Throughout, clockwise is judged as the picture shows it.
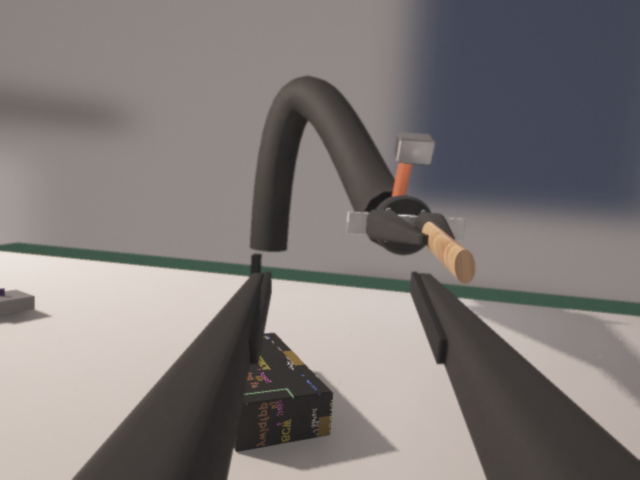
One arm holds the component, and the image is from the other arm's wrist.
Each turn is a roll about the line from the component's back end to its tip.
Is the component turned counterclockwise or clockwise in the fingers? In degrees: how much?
counterclockwise, 12°
